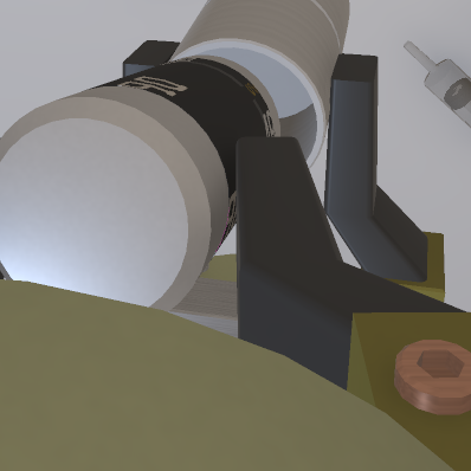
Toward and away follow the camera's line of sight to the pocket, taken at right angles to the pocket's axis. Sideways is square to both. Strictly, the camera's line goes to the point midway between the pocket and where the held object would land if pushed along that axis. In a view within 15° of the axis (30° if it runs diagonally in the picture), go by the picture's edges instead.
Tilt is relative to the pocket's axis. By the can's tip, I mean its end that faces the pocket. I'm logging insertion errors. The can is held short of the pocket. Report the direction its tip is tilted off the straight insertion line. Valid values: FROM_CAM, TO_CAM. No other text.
FROM_CAM
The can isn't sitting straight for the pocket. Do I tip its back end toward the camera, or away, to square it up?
Away
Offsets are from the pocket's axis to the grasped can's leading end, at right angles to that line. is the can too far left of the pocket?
yes
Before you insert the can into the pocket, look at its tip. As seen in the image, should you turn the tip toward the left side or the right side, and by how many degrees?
The left side, 7.1 degrees
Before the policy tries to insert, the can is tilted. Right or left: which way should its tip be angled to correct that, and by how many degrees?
Left, 7.1 degrees
